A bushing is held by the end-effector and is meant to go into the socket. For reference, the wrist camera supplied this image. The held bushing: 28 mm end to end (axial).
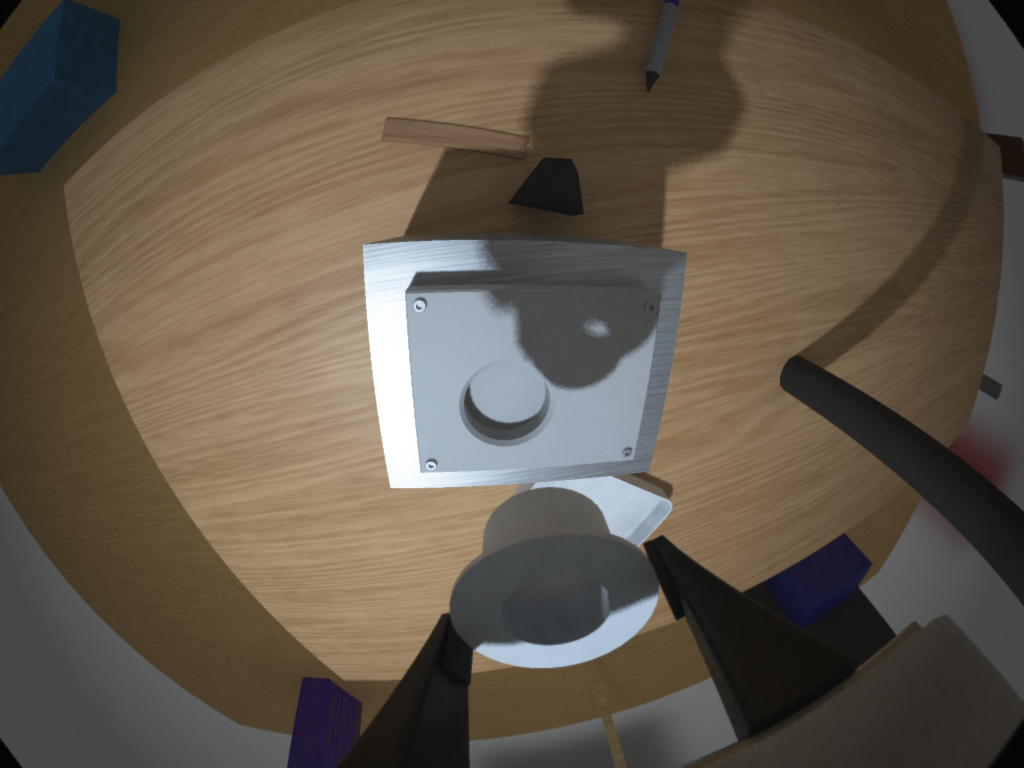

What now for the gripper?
Swing the bushing's rear end 4.4° right and 9.6° away from the camera, pivoting on its leading end. Shift the bushing 8.6 mm towards the camera. Then slide it straight in.

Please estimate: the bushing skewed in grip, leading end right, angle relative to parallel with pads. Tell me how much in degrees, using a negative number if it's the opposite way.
0.0
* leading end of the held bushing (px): [545, 539]
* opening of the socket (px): [508, 405]
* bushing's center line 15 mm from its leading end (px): [551, 575]
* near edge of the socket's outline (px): [497, 365]
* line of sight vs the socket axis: 27.8°
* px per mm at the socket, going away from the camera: 2.1
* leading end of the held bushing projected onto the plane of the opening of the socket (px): [513, 422]
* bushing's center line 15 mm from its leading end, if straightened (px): [557, 580]
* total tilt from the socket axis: 10.5°
